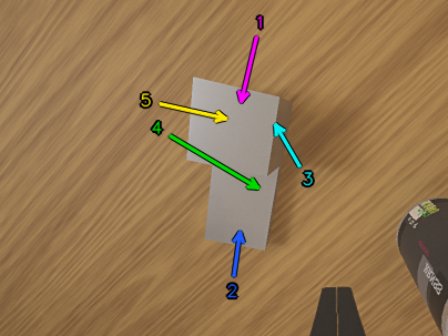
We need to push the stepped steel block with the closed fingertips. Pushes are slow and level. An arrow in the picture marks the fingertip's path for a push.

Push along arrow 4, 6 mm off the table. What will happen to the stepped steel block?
It slides, and turns counterclockwise by about 35° (seen from above).
